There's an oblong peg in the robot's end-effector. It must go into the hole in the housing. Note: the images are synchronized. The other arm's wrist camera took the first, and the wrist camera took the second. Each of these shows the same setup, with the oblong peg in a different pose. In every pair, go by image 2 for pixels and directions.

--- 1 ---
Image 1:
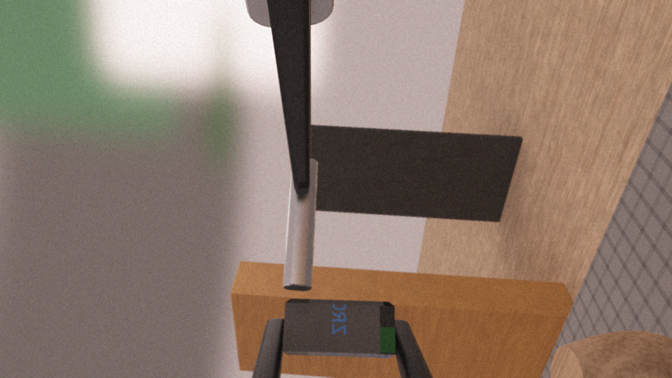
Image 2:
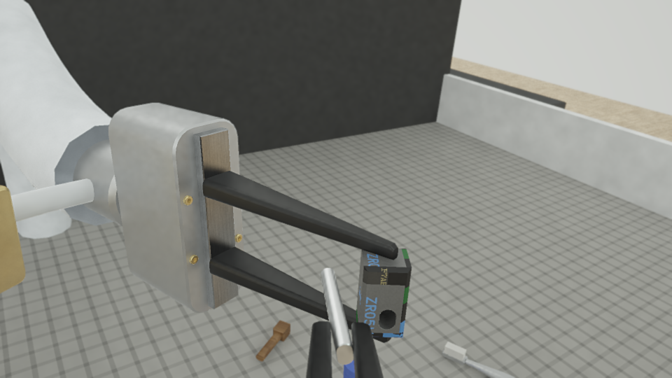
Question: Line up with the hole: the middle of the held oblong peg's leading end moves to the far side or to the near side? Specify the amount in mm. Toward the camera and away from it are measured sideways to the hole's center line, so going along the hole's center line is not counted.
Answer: 23.3 mm to the far side
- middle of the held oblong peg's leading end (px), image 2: (328, 276)
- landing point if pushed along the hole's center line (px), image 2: (328, 276)

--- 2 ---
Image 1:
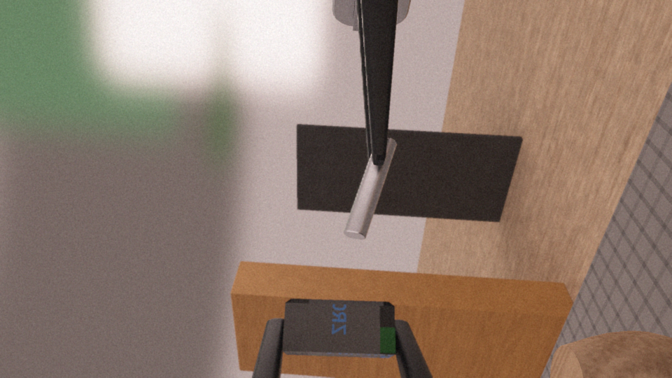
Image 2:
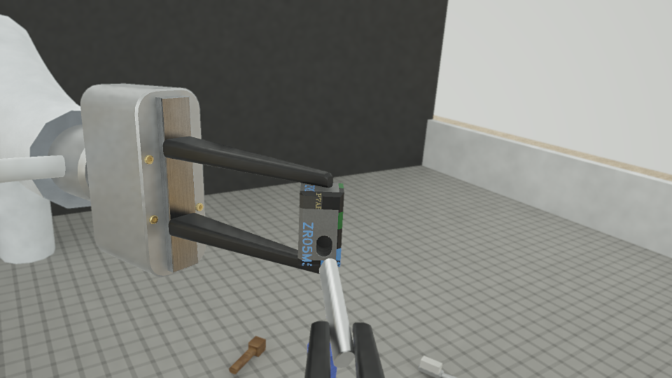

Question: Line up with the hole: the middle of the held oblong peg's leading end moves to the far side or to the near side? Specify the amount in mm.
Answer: 2.1 mm to the far side
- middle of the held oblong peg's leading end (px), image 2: (327, 266)
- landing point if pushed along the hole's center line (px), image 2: (327, 241)
